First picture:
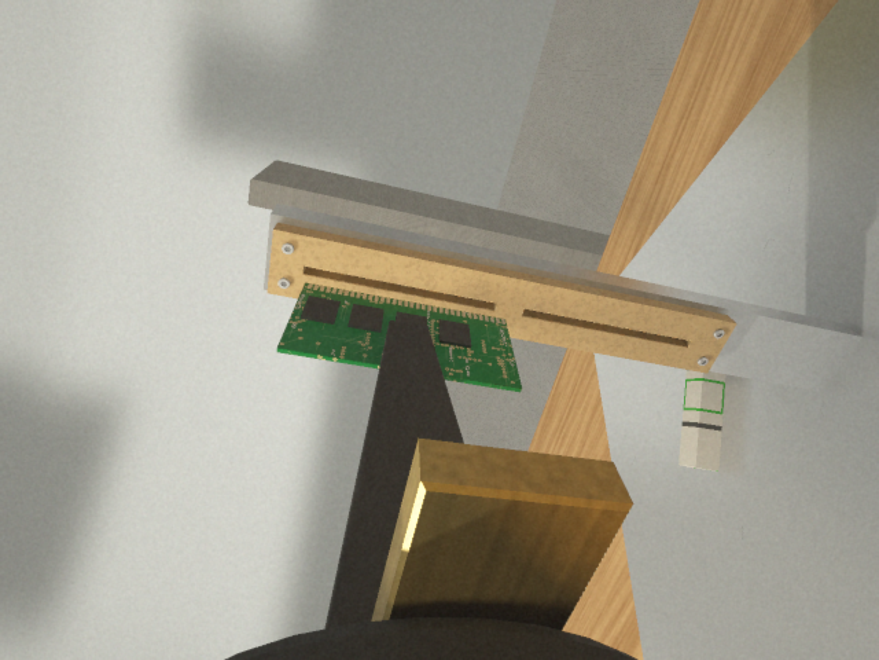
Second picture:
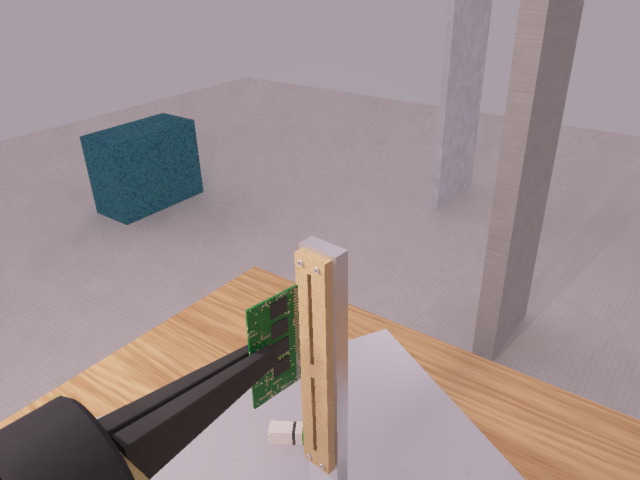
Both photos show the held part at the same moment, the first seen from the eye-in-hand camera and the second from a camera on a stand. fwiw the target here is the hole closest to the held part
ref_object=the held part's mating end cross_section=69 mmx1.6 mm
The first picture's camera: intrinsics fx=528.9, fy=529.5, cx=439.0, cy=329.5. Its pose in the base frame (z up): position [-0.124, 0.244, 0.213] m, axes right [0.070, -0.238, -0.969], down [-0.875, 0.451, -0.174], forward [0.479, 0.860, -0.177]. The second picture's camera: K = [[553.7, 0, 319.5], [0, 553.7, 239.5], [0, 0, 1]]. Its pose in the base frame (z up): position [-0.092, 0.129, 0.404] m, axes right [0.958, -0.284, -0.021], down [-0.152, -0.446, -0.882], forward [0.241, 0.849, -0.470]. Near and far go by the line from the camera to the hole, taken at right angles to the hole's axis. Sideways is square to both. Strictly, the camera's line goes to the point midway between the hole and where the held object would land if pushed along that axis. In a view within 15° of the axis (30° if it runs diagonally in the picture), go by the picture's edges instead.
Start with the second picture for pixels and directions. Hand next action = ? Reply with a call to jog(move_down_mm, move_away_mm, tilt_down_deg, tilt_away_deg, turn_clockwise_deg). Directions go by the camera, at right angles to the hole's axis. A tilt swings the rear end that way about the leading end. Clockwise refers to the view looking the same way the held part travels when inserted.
jog(-1.5, -0.3, 3, 0, 2)
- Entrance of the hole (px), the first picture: (403,289)
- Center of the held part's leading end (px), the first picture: (407,302)
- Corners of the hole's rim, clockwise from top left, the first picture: (304,266), (496,303), (494,310), (303,274)
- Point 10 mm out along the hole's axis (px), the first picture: (403,302)
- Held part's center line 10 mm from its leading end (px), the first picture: (406,318)
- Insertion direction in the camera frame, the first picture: [-0.07, -0.50, 0.86]
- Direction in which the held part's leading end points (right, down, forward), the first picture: [-0.02, -0.53, 0.85]
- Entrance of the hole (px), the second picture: (310,322)
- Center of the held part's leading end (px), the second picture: (298,333)
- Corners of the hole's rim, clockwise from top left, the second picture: (307,274), (310,275), (313,366), (310,364)
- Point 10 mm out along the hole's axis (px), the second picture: (299,329)
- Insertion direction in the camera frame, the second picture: [0.66, -0.36, 0.65]
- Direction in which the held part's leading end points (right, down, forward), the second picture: [0.69, -0.32, 0.65]
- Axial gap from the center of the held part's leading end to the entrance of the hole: 12 mm
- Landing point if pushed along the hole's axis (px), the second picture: (311,324)
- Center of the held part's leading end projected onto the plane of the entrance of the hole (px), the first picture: (406,287)
